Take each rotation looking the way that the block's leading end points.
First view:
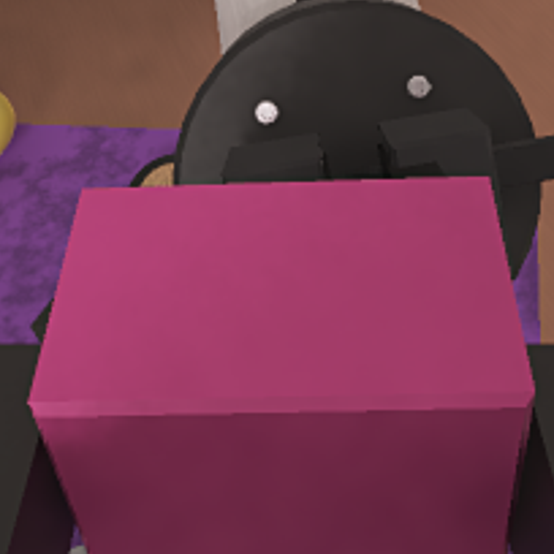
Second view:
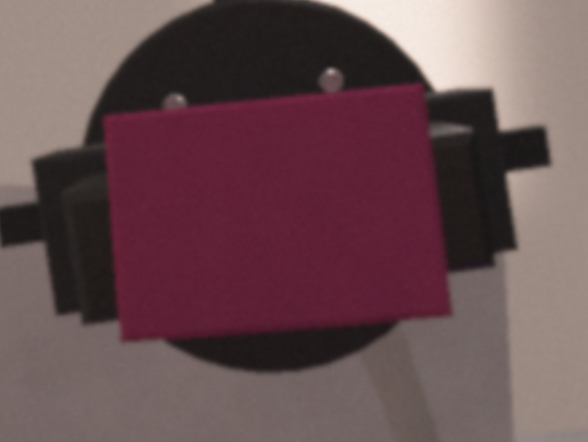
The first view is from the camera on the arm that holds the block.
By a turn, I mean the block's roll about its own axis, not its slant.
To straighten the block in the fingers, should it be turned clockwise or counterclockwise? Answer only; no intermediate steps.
Clockwise
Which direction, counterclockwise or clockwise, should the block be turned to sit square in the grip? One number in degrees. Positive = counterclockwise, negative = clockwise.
-3
